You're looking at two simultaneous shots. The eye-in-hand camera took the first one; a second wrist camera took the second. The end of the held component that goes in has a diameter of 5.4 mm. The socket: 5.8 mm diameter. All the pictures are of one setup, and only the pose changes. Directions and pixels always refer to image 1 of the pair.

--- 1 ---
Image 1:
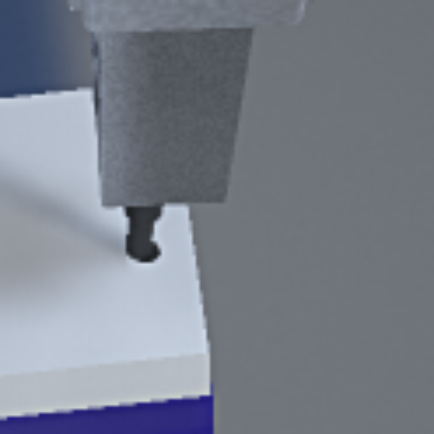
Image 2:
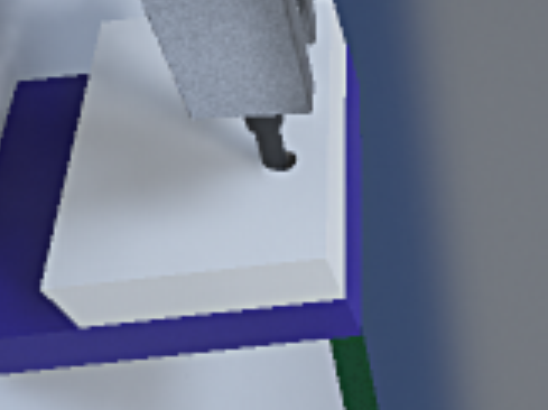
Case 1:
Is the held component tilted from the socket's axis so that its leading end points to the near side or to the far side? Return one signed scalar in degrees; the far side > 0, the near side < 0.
4.6
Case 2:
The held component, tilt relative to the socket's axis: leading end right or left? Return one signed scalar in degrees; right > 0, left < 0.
-8.0
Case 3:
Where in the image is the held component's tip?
(138, 250)
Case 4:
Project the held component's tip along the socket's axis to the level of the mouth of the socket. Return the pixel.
(138, 252)

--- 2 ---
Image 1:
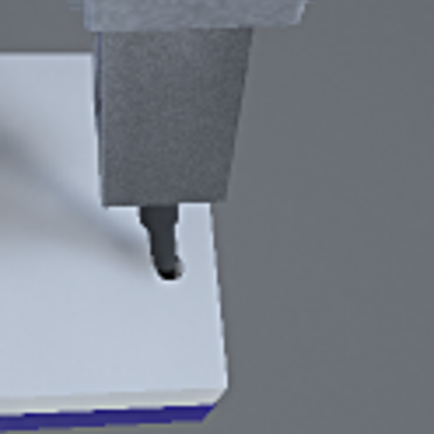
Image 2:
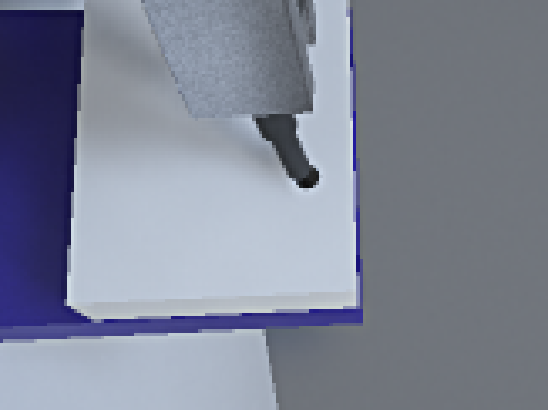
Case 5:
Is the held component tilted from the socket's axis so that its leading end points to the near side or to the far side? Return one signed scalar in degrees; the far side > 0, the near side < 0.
-11.5
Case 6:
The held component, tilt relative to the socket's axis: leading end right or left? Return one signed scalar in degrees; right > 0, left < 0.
16.5
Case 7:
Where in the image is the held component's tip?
(165, 261)
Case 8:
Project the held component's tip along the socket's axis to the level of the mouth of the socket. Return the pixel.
(163, 266)
